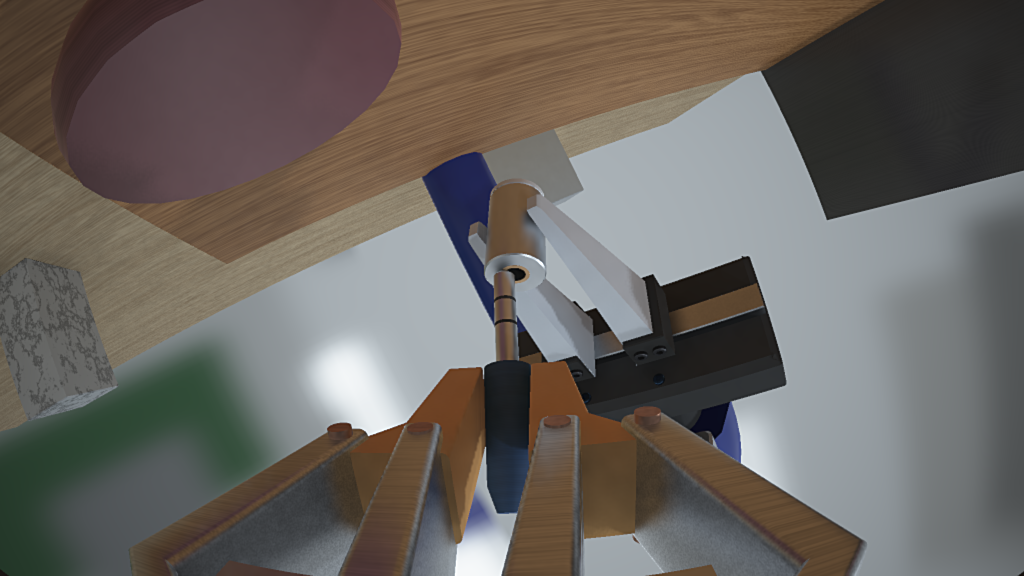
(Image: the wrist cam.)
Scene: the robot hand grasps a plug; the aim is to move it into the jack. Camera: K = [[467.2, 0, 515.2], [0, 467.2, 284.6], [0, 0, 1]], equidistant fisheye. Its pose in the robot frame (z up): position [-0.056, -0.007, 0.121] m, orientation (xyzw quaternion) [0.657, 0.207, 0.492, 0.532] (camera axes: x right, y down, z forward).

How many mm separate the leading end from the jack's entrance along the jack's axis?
1 mm
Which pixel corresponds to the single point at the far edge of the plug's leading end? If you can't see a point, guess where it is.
(503, 277)
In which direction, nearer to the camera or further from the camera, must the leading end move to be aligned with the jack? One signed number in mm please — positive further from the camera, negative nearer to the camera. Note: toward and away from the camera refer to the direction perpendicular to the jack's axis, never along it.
1
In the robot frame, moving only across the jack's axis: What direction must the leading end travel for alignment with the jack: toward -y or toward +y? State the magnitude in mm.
2 mm +y
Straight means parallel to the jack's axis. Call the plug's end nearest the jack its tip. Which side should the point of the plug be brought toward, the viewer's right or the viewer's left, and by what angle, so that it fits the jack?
The viewer's right, 4°
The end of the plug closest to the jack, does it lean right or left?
It leans left.
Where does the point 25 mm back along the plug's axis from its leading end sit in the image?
(506, 351)
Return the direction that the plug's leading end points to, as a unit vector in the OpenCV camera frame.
[-0.05, -0.86, 0.50]
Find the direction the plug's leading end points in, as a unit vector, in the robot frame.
[0.63, 0.01, -0.77]
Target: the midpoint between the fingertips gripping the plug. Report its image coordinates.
(509, 398)
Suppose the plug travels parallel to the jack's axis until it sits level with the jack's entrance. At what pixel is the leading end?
(503, 272)
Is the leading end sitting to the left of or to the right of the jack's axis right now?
Left
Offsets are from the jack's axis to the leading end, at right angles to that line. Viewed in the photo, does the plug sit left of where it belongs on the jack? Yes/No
Yes
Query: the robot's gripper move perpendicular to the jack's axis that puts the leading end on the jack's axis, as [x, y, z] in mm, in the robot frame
[1.8, 2.2, 2.0]
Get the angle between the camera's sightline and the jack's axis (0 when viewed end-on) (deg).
52
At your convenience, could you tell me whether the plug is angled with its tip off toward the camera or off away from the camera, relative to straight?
Toward
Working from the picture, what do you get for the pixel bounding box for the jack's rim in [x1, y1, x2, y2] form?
[504, 267, 525, 280]
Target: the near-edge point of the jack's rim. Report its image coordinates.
(515, 267)
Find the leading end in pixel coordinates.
(503, 274)
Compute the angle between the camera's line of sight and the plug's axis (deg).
58
